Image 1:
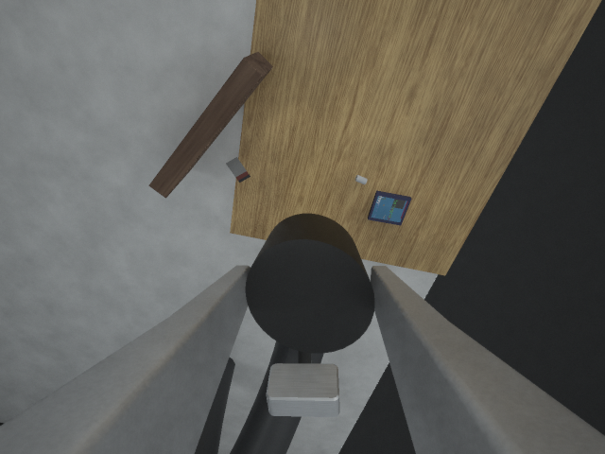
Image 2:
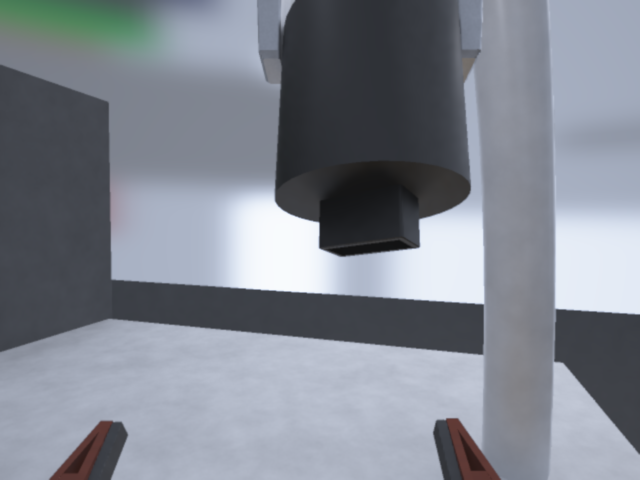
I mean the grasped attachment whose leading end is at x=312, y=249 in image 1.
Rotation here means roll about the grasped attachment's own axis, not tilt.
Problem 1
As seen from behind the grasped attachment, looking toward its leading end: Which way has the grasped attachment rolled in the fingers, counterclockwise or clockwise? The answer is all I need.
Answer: clockwise
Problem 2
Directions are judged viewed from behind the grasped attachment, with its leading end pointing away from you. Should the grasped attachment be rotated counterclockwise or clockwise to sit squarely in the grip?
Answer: counterclockwise
